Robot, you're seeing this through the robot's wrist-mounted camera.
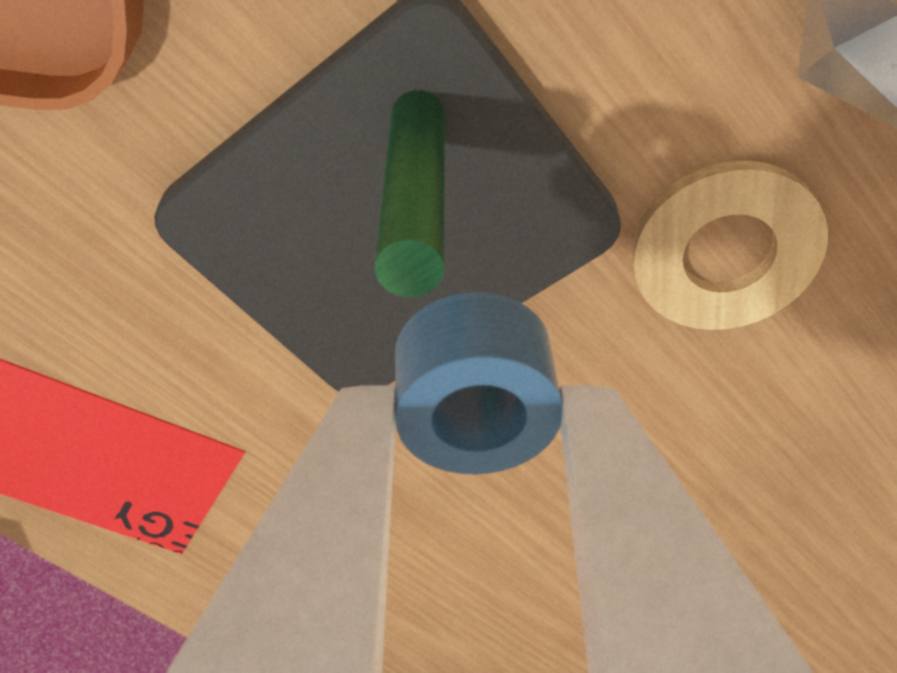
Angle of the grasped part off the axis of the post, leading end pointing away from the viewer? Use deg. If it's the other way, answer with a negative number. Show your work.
If it were straight, the grasped part would be seen about 39° from end-on
It's seen about 42° from end-on
Its back end leans 42 - 39 = 3° away from the viewer, so its leading end points toward the viewer
=> -3
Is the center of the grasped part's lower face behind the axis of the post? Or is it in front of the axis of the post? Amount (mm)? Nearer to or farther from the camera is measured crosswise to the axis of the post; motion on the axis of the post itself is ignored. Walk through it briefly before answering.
Leading end at [472, 352], post at [409, 269]
Gap along the axis ≈ 11.0 mm
Pushed straight on, it lands at [471, 312]
Its miss has a component of 41.9 px away from the viewer
Scale that way ≈ 4.74 px/mm
Offset = 41.9 / 4.74 = 8.8 mm
=> behind, 8.8 mm
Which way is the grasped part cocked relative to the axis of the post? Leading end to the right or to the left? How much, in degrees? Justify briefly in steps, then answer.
Leading end at [472, 352]
10 mm back along its center line: [477, 394]
If it were straight, that would be at [474, 392]
The difference has a component of 3.0 px to the right
At about 6.35 px/mm, that's 3.0 / 6.35 = 0.5 mm
Its back end leans asin(0.5 / 10) = 3° that way, so its leading end points to the left
=> left, 3°
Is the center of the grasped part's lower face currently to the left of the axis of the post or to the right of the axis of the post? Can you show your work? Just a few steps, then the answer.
Leading end at [472, 352], post at [409, 269]
Gap along the axis ≈ 11.0 mm
Pushed straight on, it lands at [471, 312]
Its miss has a component of 62.6 px to the right
Scale that way ≈ 5.83 px/mm
Offset = 62.6 / 5.83 = 10.7 mm
=> right
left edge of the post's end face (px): [374, 269]
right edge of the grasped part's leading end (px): [549, 350]
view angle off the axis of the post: 35°
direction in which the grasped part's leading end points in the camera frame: [-0.05, -0.66, 0.75]
